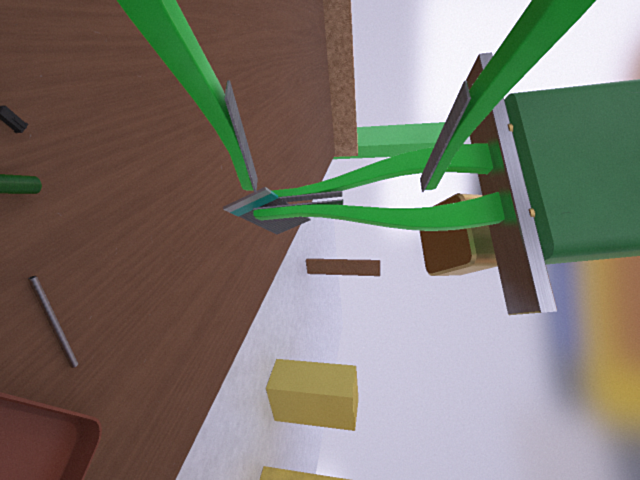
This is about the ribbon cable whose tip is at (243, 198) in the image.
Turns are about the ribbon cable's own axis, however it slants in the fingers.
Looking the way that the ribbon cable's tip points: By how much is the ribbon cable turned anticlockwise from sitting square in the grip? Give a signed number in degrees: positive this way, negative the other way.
-12

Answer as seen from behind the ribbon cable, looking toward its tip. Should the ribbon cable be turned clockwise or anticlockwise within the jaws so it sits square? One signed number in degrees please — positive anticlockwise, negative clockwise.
12

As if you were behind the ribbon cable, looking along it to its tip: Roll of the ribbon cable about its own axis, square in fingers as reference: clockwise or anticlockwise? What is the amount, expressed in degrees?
12° clockwise
